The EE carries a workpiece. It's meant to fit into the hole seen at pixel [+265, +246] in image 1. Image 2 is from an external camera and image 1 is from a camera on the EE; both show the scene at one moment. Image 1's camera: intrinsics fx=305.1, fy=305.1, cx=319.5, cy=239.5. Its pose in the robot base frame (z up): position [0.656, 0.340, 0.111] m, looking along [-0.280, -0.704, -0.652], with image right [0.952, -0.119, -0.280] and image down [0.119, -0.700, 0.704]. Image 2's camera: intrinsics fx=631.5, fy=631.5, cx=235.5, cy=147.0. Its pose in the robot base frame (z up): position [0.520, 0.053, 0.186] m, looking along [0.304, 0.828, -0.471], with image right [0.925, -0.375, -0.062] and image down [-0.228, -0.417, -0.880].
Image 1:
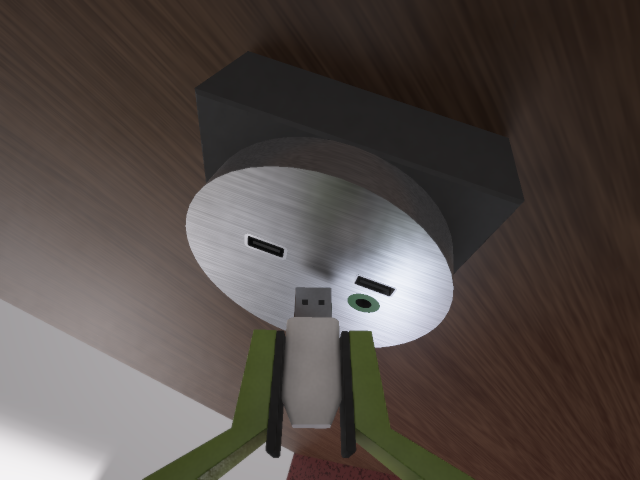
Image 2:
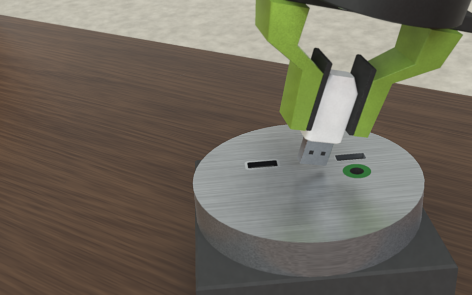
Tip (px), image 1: (313, 290)
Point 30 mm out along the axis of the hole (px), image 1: (221, 327)
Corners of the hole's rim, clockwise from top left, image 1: (247, 235), (284, 248), (282, 258), (247, 245)
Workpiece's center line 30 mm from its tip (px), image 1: (312, 384)
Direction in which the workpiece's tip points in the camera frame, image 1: [0.00, -0.77, 0.63]
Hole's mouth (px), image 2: (262, 164)
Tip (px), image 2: (311, 162)
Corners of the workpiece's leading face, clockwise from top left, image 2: (296, 158), (322, 160), (326, 166), (299, 163)
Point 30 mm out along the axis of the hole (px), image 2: (259, 100)
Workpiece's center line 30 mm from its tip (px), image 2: (332, 96)
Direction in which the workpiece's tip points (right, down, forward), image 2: [-0.23, 0.86, 0.45]
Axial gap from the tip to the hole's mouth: 0.4 cm
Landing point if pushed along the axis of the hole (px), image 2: (311, 170)
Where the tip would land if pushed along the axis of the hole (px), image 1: (316, 280)
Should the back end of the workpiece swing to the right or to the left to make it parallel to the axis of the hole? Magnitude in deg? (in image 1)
Left, 17°
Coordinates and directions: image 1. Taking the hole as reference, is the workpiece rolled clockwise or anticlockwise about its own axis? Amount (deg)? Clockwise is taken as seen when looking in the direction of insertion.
Anticlockwise, 10°
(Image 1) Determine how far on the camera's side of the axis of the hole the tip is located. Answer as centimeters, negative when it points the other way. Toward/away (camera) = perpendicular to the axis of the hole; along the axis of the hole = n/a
-0.6
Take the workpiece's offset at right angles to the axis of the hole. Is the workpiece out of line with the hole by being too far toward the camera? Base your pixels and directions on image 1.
No
